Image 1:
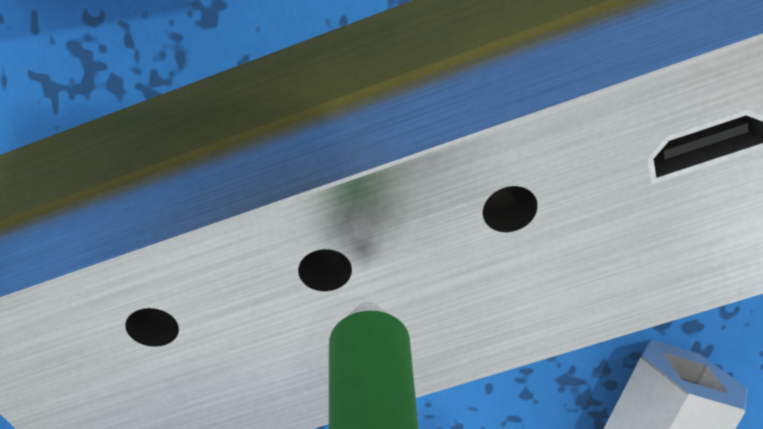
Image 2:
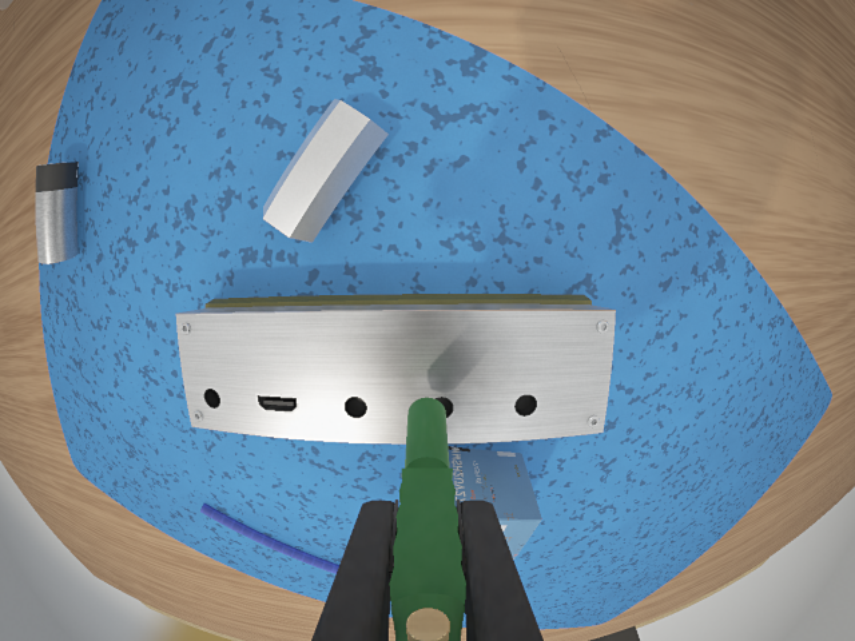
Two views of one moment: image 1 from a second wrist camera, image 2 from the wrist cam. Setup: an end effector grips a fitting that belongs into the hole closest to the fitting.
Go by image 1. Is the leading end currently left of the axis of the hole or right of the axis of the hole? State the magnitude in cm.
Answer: Right, 0.56 cm

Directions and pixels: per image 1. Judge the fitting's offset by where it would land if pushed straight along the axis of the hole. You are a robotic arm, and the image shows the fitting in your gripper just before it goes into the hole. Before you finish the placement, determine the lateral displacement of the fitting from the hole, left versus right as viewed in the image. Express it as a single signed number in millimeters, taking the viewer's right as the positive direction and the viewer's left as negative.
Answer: +5.6 mm
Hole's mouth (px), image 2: [441, 408]
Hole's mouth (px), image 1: [325, 270]
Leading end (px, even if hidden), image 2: [426, 404]
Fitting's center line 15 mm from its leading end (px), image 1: [371, 390]
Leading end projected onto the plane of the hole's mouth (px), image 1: [365, 281]
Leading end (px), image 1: [368, 313]

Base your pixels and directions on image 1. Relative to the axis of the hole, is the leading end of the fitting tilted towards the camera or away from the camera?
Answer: Away

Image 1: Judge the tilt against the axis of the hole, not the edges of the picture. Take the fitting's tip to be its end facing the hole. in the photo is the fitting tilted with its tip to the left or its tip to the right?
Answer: right
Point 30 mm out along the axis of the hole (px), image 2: [446, 454]
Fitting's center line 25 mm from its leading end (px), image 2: [427, 451]
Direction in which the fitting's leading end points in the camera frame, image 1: [-0.05, -0.48, 0.88]
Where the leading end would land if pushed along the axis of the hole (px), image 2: [426, 396]

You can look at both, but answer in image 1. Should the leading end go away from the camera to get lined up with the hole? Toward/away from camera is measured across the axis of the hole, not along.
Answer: No

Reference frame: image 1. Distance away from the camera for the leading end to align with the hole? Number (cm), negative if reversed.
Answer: -0.23
